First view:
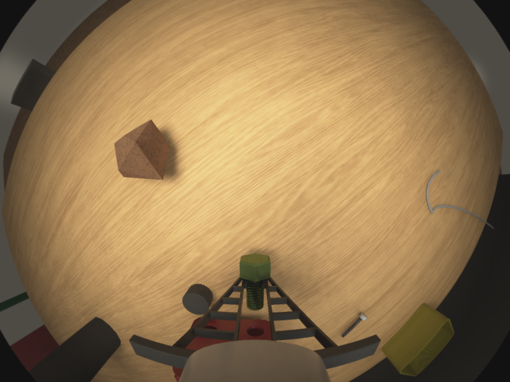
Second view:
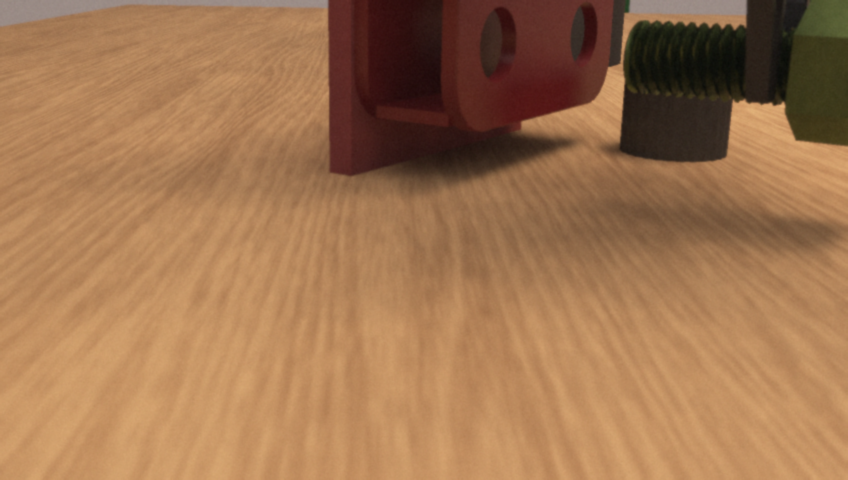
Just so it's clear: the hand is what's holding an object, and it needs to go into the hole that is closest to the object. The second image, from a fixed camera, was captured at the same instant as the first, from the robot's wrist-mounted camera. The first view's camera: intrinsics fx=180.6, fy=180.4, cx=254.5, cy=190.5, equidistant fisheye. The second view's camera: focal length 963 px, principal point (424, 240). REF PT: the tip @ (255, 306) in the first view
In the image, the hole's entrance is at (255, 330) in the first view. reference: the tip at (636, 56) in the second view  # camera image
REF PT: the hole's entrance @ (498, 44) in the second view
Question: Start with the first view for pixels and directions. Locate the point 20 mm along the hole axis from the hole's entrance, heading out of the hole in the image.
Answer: (255, 317)
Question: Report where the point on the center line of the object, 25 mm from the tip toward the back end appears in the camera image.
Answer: (255, 283)
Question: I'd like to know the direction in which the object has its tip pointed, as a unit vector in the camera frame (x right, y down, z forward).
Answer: [0.00, 1.00, 0.00]
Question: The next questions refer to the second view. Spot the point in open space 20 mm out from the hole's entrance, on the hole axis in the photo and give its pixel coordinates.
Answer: (576, 50)
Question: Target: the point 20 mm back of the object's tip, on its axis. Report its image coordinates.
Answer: (728, 63)
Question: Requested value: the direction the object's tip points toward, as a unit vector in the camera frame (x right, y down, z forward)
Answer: [-0.83, -0.17, 0.53]
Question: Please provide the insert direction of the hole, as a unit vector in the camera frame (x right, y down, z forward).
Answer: [-0.83, -0.17, 0.53]
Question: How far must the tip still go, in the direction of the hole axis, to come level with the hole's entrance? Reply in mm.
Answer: 33.9 mm
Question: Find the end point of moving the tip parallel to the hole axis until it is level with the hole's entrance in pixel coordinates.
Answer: (499, 46)
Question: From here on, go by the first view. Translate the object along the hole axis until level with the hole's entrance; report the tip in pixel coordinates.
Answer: (255, 330)
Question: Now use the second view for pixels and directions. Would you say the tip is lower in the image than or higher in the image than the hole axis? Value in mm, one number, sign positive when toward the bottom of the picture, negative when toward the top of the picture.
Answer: +0.4
